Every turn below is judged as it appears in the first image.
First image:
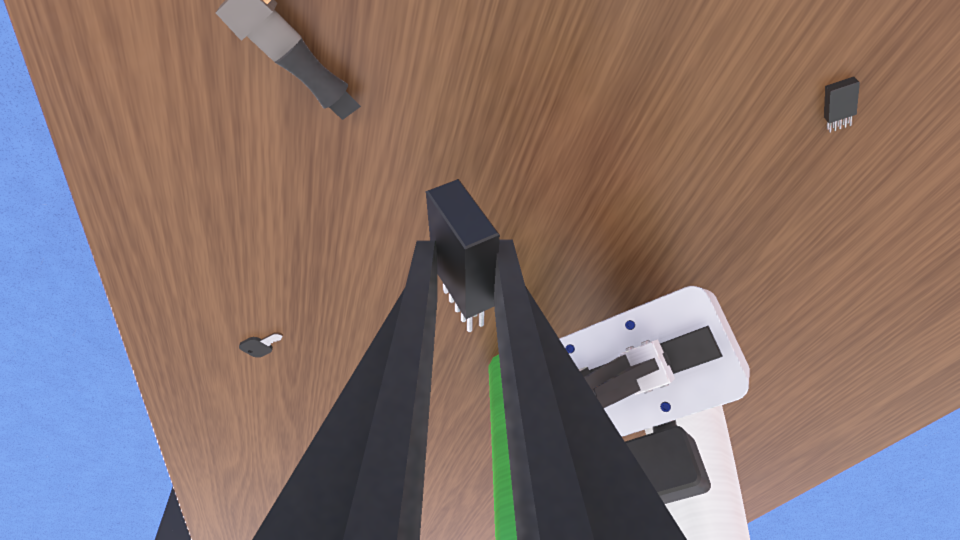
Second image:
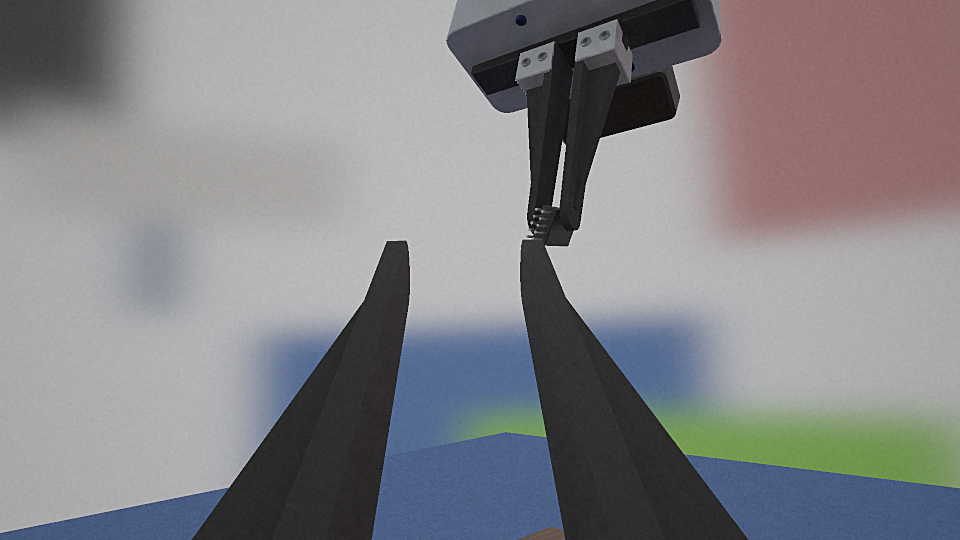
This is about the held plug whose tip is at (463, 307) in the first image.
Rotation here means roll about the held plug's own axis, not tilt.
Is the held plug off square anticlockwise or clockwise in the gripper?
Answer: Anticlockwise
